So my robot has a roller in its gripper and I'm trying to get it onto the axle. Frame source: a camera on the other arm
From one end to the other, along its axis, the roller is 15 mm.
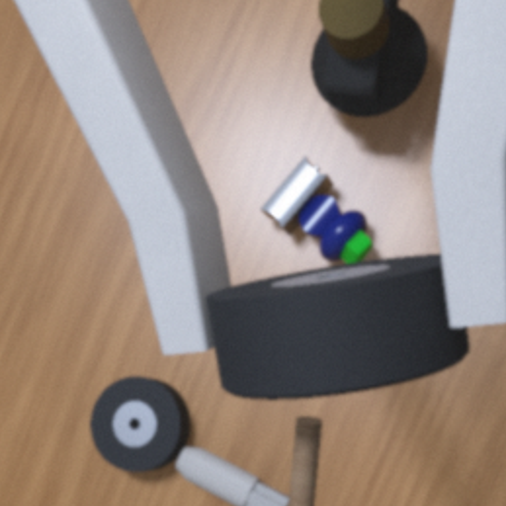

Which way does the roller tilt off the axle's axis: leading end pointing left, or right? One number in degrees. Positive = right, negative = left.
13.9
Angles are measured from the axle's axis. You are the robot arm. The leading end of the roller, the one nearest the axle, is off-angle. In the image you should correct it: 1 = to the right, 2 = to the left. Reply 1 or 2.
2
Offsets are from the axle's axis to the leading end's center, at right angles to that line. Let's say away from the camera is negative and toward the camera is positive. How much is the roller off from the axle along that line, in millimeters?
+1.9 mm
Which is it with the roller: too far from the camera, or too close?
Too close to the camera, 1.9 mm.
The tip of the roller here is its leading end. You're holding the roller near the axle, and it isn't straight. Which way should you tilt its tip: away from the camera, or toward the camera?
away
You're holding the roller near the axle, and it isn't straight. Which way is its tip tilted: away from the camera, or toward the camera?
toward
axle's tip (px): (309, 420)
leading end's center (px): (344, 370)
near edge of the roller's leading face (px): (341, 395)
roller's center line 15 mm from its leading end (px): (330, 276)
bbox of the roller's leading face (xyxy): [222, 343, 470, 401]
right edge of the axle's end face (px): (322, 421)
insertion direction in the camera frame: [-0.07, 0.95, 0.29]
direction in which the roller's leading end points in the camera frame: [0.17, 0.97, 0.19]
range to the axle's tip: 15.9 cm
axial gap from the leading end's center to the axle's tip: 9.5 mm
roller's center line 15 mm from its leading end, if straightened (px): (353, 276)
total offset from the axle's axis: 5.1 mm
